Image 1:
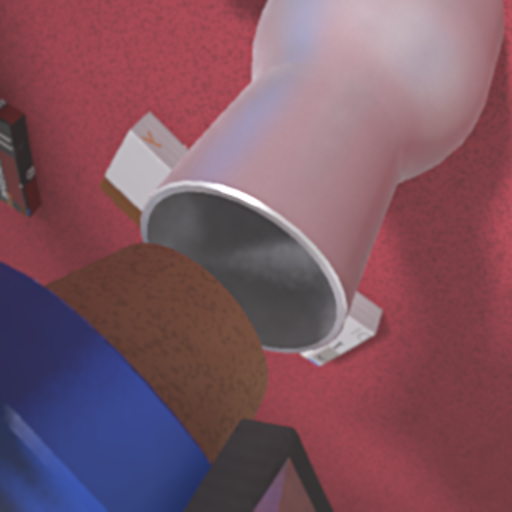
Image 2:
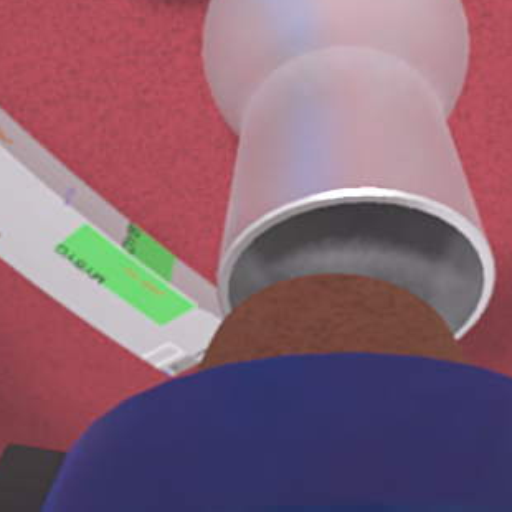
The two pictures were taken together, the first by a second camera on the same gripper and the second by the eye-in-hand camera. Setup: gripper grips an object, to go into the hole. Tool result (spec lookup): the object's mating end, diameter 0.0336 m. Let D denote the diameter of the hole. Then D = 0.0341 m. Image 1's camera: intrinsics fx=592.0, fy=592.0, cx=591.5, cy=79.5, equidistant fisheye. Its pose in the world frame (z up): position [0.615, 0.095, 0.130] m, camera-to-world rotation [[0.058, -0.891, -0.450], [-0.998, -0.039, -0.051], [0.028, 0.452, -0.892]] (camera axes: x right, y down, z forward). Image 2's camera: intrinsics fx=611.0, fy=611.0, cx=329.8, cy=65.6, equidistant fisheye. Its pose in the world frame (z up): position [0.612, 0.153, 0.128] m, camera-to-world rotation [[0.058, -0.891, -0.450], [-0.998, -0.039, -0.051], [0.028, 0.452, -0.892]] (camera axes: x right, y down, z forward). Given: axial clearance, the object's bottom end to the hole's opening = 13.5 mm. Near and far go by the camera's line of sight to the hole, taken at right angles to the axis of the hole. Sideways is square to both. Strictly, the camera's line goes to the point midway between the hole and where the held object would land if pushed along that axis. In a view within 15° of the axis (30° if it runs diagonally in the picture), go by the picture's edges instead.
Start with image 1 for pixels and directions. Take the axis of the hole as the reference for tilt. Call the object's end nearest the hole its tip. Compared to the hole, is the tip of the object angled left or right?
Right.

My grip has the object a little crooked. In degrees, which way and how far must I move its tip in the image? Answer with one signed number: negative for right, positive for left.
12°

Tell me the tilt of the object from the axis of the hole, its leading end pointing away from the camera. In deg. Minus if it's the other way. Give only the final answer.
+12
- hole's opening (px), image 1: x=236, y=279
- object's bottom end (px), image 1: x=180, y=336
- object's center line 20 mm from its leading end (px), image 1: x=100, y=417
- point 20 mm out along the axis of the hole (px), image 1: x=184, y=379
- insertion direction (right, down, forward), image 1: [-0.03, -0.45, 0.89]
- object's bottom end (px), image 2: x=332, y=380
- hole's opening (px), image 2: x=357, y=299
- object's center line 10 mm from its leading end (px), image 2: x=334, y=439
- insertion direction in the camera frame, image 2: [-0.03, -0.45, 0.89]
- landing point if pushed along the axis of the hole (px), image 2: x=329, y=296
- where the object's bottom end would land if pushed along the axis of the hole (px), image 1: x=216, y=273
